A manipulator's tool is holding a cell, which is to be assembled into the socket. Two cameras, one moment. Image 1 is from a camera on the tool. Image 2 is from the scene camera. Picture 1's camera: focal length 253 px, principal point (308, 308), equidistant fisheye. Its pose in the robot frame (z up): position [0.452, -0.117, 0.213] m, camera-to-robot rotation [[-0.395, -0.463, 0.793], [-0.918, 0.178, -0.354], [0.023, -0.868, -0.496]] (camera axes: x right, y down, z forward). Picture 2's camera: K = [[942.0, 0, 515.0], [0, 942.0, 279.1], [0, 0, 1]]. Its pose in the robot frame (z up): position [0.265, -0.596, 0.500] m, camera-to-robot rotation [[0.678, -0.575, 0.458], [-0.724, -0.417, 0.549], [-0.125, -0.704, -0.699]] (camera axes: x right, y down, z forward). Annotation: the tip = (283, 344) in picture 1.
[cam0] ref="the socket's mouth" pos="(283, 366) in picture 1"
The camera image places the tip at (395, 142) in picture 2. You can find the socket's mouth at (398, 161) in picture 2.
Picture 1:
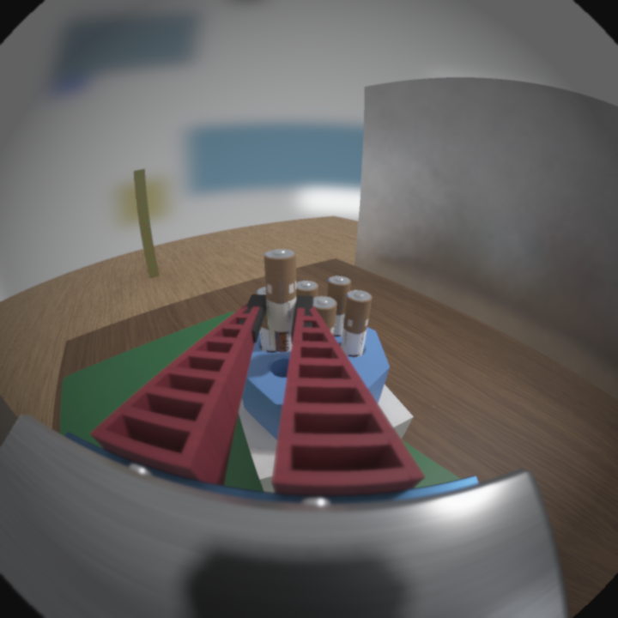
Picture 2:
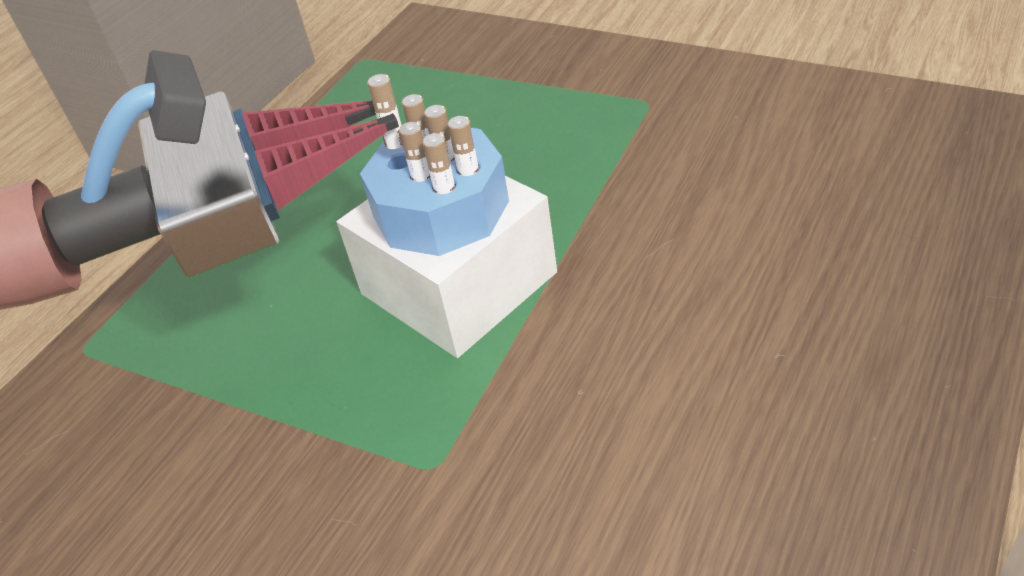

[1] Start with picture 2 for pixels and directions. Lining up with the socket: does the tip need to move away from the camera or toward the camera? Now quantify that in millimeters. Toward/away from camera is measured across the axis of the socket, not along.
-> 0 mm

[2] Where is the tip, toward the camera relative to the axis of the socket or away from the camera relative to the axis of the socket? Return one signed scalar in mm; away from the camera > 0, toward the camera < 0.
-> 0
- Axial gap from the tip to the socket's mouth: 15 mm
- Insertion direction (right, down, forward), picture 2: [0.13, 0.70, 0.70]
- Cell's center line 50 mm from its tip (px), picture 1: (279, 253)
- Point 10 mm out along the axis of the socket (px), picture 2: (395, 149)
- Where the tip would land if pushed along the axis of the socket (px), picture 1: (284, 365)
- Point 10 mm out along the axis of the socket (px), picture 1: (283, 352)
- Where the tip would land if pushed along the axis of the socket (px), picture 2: (399, 161)
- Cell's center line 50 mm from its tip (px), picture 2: (378, 80)

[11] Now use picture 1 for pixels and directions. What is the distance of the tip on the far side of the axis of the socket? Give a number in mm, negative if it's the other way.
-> 1
